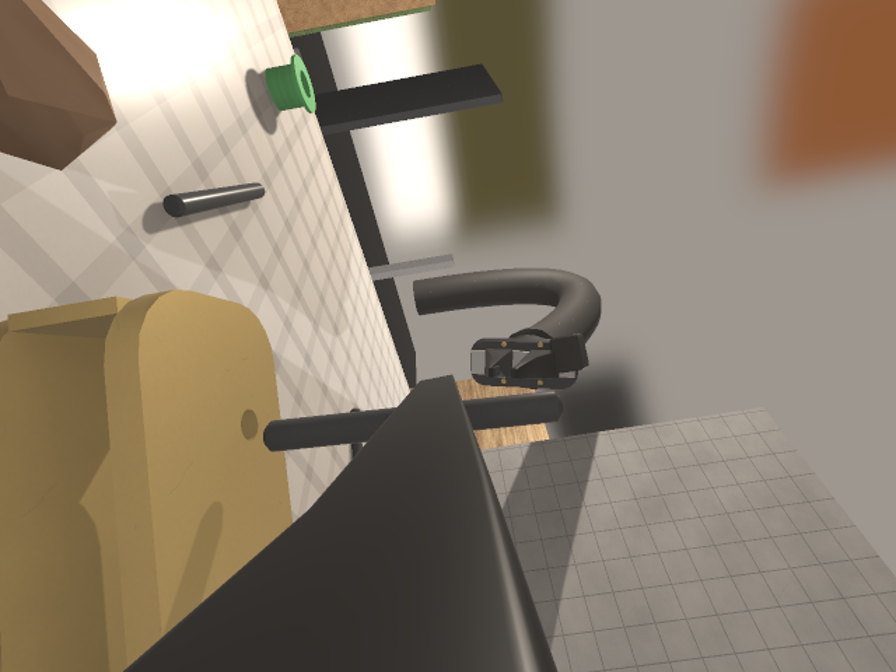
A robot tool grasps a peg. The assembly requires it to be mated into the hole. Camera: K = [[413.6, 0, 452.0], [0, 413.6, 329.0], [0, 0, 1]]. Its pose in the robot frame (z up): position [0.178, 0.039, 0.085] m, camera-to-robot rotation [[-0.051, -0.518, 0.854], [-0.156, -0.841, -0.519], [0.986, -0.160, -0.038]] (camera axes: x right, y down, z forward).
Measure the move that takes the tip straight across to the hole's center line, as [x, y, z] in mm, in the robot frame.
[5.8, -0.8, 0.0]

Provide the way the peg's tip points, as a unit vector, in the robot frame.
[0.01, 0.05, -1.00]

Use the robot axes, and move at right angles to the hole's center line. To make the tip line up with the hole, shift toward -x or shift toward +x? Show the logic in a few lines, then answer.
Move toward the bottom of the picture ≈ -3.1 mm, along [-0.65, -0.76, 0.00]
Move further from the camera ≈ 4.9 mm, along [0.76, -0.65, 0.00]
x: -3.1 × -0.65 + 4.9 × 0.76 = 5.7 mm
Answer: +x

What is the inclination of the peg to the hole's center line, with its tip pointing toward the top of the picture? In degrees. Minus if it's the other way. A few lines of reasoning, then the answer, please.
Tip at [267, 436]
50 mm back along its center line: [496, 412]
If it were straight, that would be at [495, 401]
The difference has a component of 11.2 px toward the bottom of the picture
At about 4.76 px/mm, that's 11.2 / 4.76 = 2.4 mm
Its tail end leans asin(2.4 / 50) = 3° that way, so its tip points toward the top of the picture
Answer: 3

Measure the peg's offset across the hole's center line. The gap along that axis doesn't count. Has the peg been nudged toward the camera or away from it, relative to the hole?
Toward it

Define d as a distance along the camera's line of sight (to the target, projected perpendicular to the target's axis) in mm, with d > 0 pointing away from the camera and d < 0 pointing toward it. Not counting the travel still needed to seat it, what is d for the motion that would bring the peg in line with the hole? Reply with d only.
4.9

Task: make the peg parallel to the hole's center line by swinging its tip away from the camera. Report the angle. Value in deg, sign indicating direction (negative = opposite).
1

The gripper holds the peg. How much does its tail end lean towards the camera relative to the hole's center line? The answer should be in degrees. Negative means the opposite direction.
-1

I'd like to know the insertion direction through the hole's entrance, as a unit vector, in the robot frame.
[0.00, 0.00, -1.00]

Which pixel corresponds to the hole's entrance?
[249, 424]

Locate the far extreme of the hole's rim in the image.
[258, 423]

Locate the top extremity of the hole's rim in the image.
[248, 409]

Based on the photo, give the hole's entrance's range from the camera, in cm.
10.9 cm

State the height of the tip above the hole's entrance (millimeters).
6.6

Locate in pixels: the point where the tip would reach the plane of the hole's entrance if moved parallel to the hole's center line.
[238, 441]
